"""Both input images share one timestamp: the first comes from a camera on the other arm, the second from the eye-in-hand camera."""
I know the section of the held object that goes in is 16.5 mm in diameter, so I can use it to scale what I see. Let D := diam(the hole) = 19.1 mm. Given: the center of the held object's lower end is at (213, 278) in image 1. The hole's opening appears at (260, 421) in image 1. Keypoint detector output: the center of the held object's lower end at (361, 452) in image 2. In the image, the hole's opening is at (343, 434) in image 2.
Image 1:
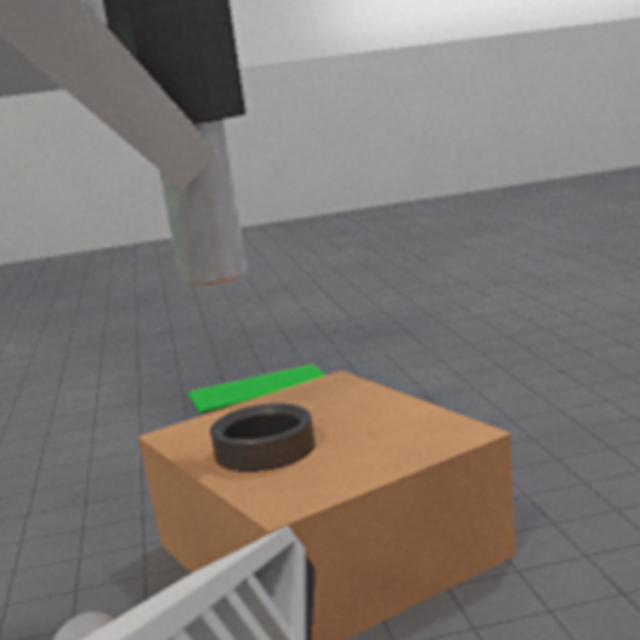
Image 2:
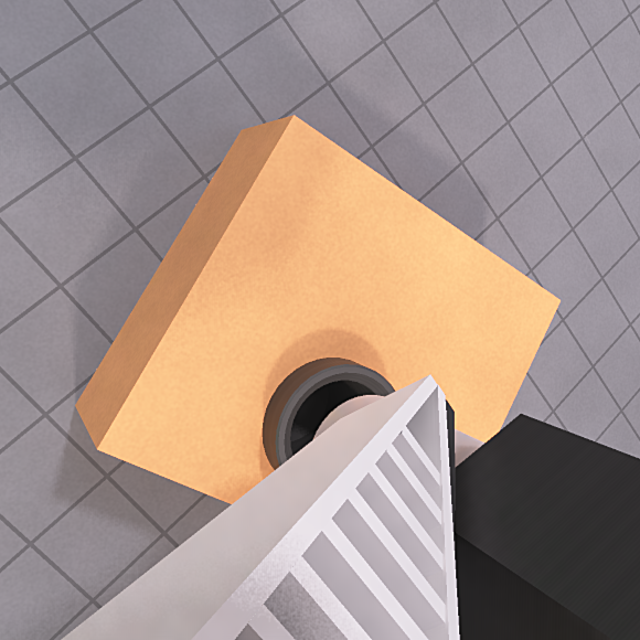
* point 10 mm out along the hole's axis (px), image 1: (254, 383)
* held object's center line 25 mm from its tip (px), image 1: (196, 173)
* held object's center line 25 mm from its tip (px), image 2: (455, 512)
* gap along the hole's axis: 34 mm
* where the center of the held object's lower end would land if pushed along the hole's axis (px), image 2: (281, 400)
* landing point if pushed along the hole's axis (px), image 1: (235, 407)

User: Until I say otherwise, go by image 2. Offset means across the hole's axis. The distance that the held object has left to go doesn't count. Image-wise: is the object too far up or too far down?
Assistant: Too far up

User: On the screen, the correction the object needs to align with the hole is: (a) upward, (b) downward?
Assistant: (b) downward

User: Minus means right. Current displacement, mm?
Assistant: 12 mm

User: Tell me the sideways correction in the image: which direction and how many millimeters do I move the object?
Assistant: Right, 12 mm

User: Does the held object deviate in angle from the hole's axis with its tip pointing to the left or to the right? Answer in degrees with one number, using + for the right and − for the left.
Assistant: 0
